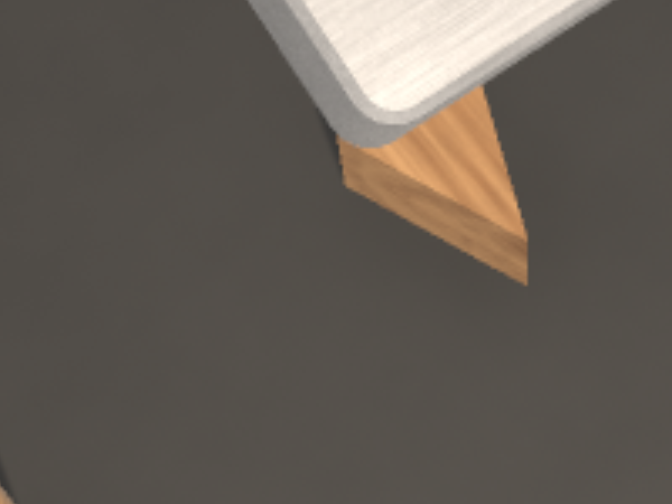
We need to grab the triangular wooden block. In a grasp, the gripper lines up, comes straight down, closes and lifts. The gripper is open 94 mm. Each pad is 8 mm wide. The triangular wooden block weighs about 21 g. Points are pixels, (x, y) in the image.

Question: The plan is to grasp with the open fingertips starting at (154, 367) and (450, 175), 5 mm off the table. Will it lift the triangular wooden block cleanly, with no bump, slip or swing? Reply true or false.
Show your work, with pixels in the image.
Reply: Way in: a finger hits the triangular wooden block at (445, 121).
Answer: false
